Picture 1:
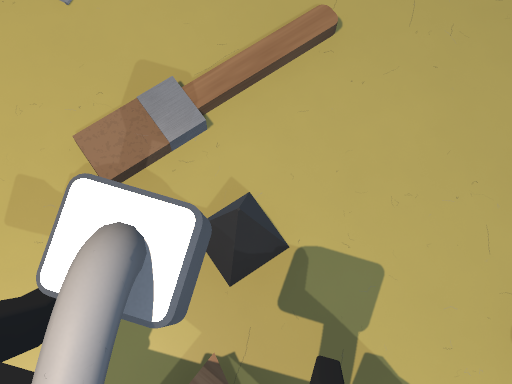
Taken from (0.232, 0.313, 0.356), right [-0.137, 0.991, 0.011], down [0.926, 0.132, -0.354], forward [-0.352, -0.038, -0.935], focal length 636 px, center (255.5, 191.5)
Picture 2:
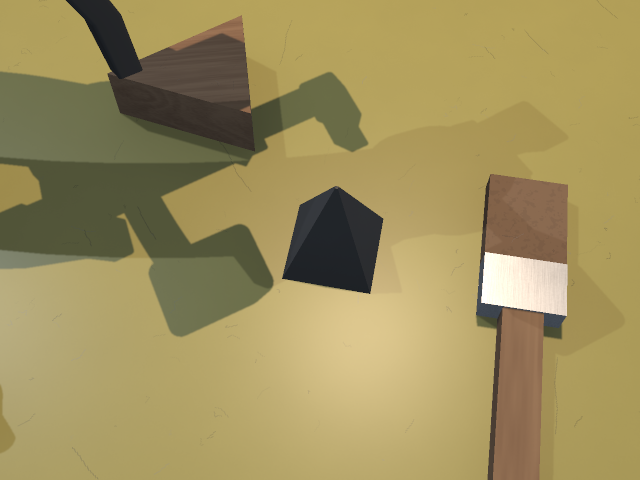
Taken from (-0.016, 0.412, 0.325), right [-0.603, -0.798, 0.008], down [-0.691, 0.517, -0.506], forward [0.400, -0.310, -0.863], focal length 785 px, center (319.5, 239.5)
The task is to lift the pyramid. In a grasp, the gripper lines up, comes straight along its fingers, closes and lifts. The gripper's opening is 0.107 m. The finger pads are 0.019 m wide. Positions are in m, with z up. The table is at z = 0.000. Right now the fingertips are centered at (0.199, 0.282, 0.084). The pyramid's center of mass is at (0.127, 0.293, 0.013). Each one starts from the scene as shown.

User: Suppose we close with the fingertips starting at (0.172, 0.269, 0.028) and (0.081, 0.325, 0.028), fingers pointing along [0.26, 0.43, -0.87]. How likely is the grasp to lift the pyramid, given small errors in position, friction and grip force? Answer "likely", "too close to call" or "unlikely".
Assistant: likely

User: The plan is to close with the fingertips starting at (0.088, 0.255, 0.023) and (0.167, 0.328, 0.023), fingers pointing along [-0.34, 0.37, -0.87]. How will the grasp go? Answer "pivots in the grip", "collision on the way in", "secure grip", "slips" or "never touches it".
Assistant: secure grip
